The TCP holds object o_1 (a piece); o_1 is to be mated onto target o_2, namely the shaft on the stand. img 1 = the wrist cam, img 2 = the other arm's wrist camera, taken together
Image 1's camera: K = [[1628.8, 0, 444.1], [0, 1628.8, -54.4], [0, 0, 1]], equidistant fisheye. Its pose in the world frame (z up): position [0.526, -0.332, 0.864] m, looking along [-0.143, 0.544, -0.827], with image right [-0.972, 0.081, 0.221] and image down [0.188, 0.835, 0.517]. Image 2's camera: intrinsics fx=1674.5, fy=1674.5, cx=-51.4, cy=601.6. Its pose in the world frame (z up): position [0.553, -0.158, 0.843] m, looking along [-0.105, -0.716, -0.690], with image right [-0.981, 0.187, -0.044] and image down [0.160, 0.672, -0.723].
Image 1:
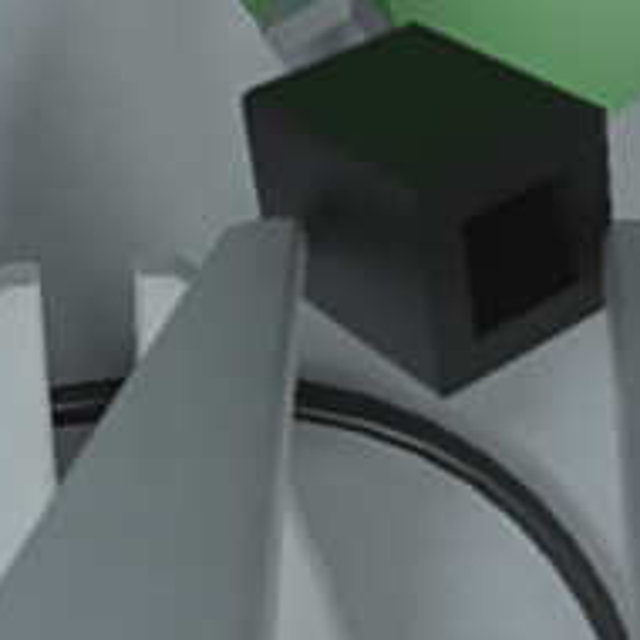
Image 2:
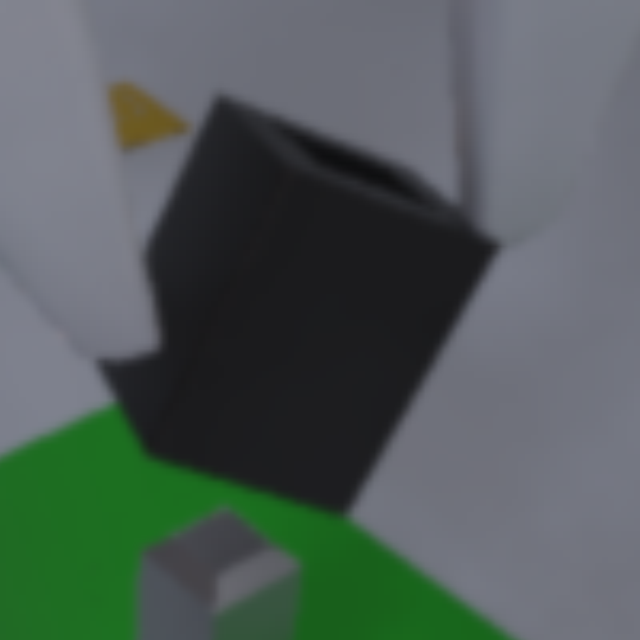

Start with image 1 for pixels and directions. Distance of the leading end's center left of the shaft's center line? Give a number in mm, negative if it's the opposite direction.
2

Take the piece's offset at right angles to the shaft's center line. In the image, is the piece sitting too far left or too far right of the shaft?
Left

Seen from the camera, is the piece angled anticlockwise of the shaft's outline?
No

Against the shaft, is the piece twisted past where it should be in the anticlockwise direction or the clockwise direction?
clockwise

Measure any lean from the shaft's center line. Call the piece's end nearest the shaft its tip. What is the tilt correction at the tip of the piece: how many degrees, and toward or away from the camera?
7° toward the camera

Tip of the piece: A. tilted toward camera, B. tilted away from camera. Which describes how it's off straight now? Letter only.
B
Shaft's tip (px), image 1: (337, 55)
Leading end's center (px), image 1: (343, 148)
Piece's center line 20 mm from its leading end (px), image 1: (508, 245)
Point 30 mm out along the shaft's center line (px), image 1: (411, 302)
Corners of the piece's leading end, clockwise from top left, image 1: (236, 91), (417, 16), (438, 199), (269, 280)
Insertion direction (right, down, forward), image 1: [-0.22, -0.52, 0.83]
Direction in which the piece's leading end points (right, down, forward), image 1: [-0.62, -0.24, 0.75]
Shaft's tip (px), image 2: (222, 541)
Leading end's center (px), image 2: (214, 437)
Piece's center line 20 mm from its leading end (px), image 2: (343, 188)
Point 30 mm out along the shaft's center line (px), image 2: (253, 205)
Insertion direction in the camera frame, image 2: [0.04, 0.72, 0.69]
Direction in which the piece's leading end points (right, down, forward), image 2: [-0.37, 0.81, 0.45]
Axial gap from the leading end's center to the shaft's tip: 11 mm
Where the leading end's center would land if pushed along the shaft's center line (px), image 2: (205, 550)
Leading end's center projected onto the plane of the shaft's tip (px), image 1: (320, 65)

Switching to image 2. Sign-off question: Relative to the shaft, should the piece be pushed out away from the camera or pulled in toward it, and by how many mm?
Out away from the camera, 1 mm

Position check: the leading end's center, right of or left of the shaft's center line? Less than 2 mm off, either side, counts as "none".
none
